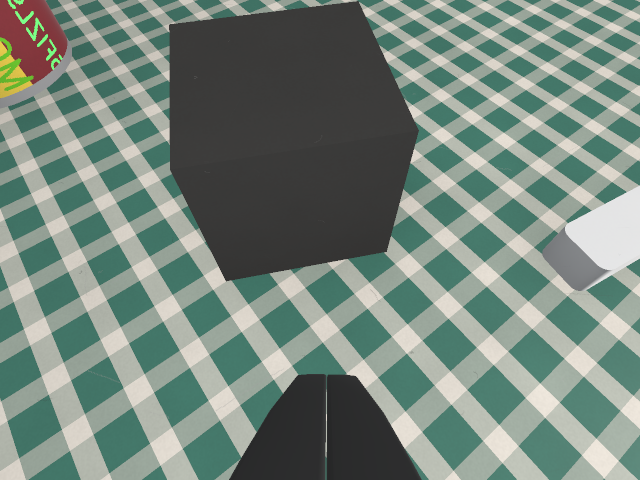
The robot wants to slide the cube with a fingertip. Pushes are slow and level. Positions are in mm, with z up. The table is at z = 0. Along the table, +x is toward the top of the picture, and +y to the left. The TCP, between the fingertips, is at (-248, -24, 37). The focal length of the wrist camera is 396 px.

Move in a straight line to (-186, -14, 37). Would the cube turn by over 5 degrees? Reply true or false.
false
